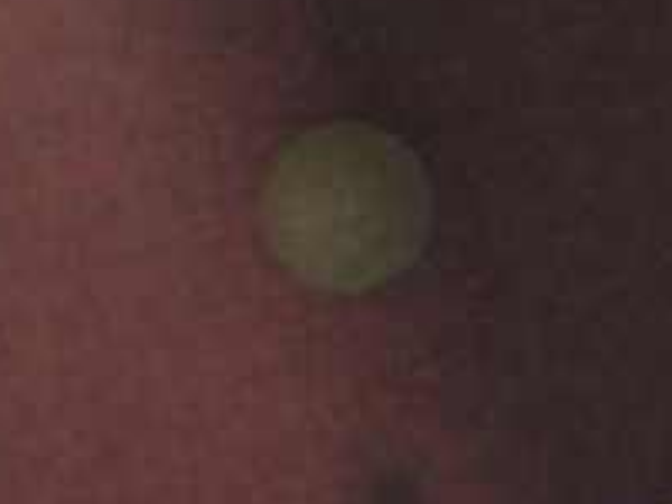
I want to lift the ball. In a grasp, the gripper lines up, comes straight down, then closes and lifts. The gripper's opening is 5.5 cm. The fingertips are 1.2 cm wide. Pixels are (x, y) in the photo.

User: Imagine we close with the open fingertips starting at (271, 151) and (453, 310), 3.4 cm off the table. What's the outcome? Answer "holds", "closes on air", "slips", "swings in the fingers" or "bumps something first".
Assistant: slips
